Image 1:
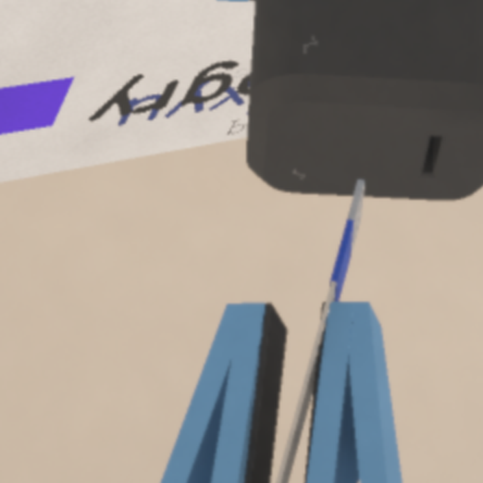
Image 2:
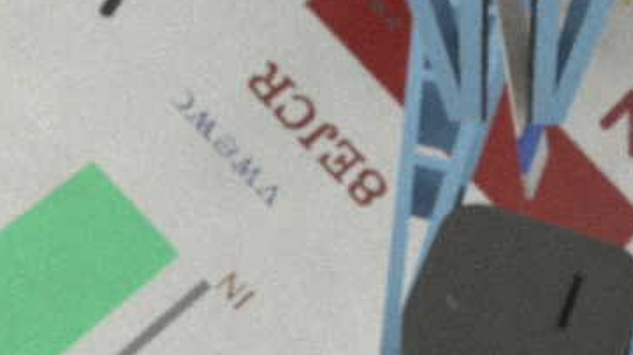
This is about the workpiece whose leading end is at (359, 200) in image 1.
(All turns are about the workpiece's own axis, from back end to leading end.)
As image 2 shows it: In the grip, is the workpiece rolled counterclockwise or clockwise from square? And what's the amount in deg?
Clockwise, 15°
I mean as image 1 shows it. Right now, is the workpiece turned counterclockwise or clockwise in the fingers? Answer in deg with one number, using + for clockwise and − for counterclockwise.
+15
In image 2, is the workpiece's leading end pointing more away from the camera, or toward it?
Away
